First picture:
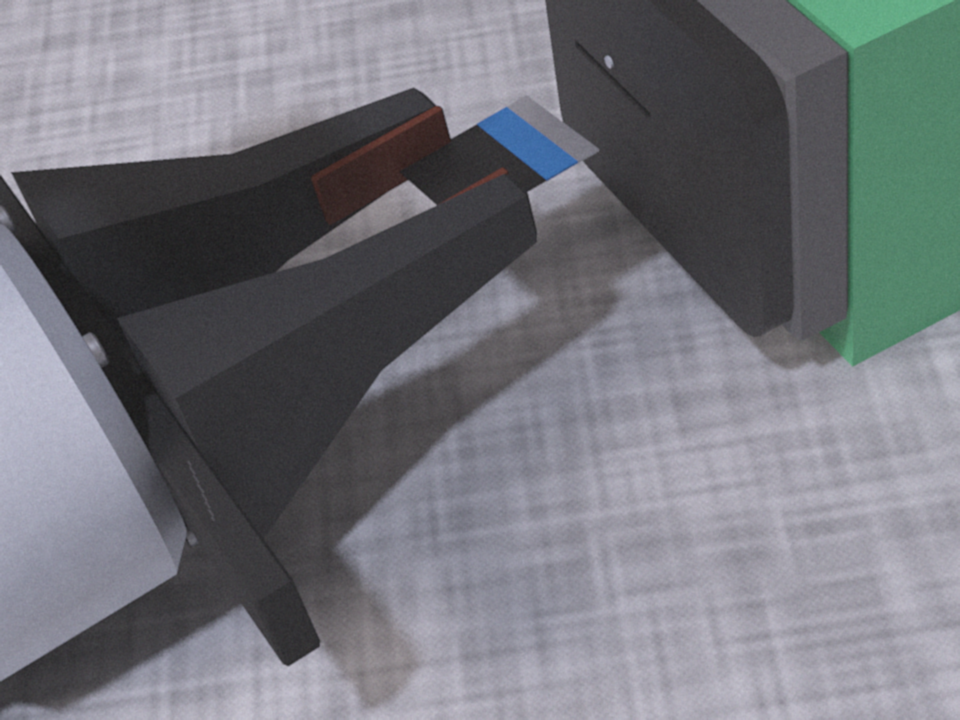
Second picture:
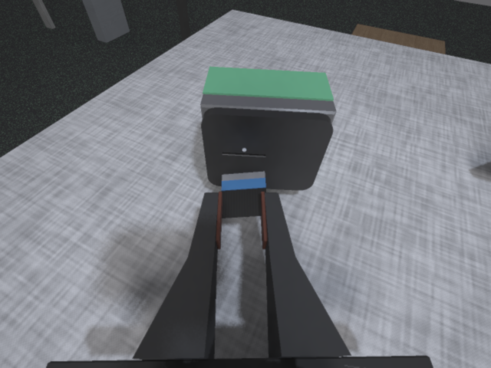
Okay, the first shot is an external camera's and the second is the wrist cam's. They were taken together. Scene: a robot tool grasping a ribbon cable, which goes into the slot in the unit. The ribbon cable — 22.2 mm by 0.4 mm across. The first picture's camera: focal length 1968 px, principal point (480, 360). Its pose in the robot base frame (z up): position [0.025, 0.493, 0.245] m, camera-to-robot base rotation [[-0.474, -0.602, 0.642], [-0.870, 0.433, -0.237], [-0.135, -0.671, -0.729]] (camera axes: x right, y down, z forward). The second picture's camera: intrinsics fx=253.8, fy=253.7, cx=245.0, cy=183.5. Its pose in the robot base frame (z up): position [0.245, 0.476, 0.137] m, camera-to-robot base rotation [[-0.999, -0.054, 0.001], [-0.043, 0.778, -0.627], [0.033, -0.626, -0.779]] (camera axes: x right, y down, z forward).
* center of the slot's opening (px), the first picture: (612, 79)
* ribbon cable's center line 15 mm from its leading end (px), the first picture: (484, 166)
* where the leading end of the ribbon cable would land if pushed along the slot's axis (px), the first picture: (614, 97)
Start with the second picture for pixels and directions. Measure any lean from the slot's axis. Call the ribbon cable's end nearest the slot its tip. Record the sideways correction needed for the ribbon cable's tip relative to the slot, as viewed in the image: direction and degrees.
Right, 3.4°
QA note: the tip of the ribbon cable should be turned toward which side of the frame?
Right
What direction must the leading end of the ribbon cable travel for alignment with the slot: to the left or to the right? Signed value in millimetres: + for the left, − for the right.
0.3
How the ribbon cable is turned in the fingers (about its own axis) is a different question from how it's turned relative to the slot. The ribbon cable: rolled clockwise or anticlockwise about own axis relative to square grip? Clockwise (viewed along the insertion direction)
anticlockwise
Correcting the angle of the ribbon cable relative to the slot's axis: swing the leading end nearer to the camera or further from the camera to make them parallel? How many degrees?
3.1° further
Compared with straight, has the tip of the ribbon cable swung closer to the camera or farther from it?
closer
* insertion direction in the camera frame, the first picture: [0.87, -0.43, 0.24]
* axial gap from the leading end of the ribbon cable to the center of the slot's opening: 10.0 mm
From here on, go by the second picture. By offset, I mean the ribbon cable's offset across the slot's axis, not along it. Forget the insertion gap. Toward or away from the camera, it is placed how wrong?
Too far away from the camera
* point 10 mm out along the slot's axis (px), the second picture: (243, 168)
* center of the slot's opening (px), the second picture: (244, 154)
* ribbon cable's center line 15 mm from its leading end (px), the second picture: (243, 197)
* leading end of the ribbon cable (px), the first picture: (562, 122)
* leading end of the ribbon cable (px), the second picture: (243, 173)
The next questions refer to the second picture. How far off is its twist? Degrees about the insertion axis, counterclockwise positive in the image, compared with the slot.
+8.0
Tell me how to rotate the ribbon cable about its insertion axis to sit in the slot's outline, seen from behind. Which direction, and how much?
Clockwise, 8.0 degrees
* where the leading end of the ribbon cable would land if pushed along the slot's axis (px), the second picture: (244, 159)
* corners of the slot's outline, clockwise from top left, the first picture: (575, 41), (649, 113), (650, 119), (576, 46)
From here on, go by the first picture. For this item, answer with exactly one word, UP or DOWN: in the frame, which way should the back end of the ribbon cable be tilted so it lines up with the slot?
UP
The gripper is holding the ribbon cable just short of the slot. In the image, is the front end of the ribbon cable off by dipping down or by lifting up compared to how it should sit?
up
